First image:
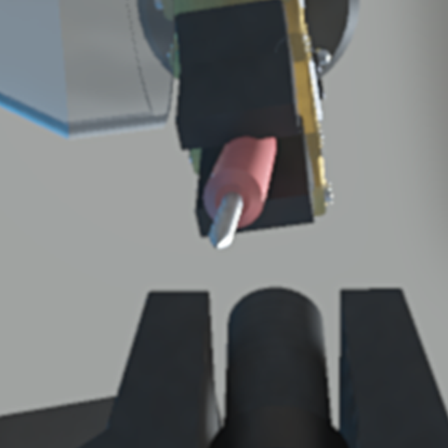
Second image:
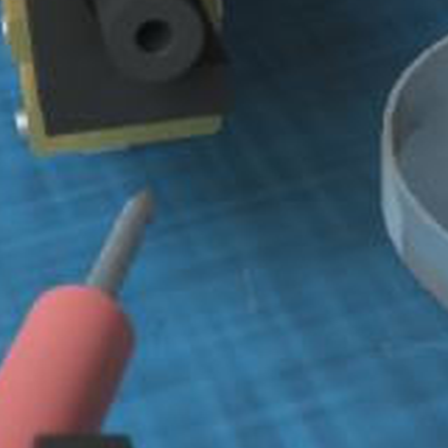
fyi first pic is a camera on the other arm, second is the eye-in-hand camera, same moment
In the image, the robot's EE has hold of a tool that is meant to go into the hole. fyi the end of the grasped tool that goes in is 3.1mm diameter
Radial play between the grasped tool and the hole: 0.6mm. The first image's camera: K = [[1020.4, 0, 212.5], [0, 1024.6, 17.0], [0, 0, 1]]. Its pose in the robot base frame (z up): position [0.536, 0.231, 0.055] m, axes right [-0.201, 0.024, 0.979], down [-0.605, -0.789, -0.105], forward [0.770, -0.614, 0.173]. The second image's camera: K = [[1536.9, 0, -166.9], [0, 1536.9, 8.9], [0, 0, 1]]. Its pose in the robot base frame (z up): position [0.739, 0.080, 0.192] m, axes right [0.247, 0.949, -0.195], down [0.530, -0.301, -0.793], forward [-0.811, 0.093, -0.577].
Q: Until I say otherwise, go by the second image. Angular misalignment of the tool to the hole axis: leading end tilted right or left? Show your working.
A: Leading end at [150, 189]
30 mm back along its center line: [76, 343]
If it were straight, that would be at [197, 356]
The difference has a component of 111.1 px left
At about 11.32 px/mm, that's 111.1 / 11.32 = 9.8 mm
Its rear end leans asin(9.8 / 30) = 19° that way, so its leading end points right
So: right
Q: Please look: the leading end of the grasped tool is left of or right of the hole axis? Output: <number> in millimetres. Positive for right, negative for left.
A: -5.5
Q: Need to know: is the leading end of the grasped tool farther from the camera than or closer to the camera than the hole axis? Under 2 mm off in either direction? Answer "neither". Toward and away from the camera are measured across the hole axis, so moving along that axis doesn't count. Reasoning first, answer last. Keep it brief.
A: The second image: leading end at [150, 189], hole at [154, 38]
The first image: leading end at [216, 246], hole at [275, 326]
Let g be the gap along the axis, d the offset away from the second image's camera, and s the offset to the right in the second image
s ≈ -5.5 mm
In the second image it looks 15.0 mm out along the axis: 0.42 g + 0.91 d + 0.03 s = 15.0
In the first image it looks 10.4 mm out along the axis: 0.64 g + 0.13 d + 0.75 s = 10.4
Solving: g = 21.3 mm, d = 6.8 mm
So: farther
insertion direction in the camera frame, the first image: [-0.04, 0.40, -0.92]
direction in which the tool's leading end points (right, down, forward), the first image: [-0.10, 0.06, -0.99]
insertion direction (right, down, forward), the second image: [0.05, -0.38, 0.92]
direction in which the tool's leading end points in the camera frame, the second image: [0.39, -0.36, 0.85]
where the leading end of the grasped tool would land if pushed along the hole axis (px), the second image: [125, 101]
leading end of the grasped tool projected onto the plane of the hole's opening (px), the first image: [210, 355]
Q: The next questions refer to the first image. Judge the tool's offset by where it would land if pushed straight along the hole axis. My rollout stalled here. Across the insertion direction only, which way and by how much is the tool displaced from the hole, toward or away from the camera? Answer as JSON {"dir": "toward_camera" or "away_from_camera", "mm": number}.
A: {"dir": "away_from_camera", "mm": 4.6}
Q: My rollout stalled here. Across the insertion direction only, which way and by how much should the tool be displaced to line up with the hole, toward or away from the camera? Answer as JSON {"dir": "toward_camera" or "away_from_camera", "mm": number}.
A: {"dir": "toward_camera", "mm": 4.6}
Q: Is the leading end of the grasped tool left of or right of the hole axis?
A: left
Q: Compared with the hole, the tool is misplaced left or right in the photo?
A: Left
